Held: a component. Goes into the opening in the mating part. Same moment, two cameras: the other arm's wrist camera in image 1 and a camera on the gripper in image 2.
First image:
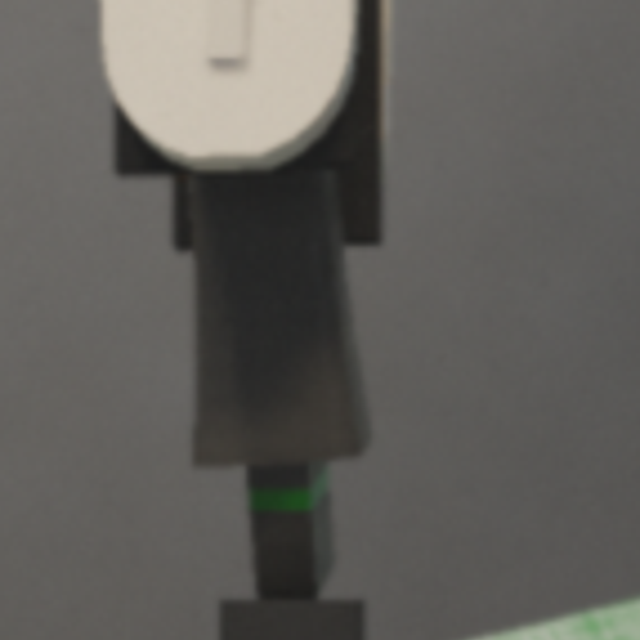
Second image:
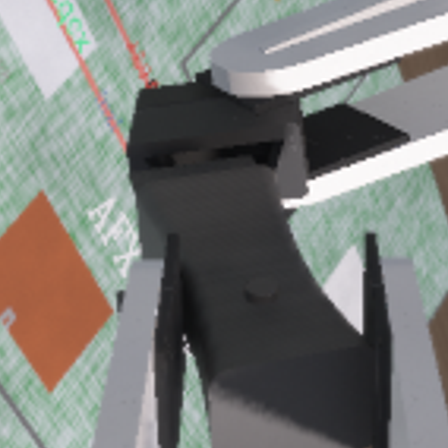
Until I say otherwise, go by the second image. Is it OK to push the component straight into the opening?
Not yet. Tilt the component's tail end 14.9° to the left, pivoting on its tip. Turn it 6.3° anticlockwise, as seen from its tail end. Shift the component 4 mm to the right and 1 mm toward the viewer. Then slide it straight in.
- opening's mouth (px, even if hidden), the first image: (292, 609)
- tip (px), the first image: (296, 585)
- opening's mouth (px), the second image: (217, 171)
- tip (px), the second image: (190, 180)
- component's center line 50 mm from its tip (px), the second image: (273, 361)
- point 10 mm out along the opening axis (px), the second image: (215, 200)
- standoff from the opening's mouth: 3 mm
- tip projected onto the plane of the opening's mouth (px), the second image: (191, 173)
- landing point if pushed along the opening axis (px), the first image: (296, 612)

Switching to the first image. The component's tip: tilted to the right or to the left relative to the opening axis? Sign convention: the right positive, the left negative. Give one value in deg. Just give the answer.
+4.2

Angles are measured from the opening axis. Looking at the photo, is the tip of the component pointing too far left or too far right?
It's pointing too far right.
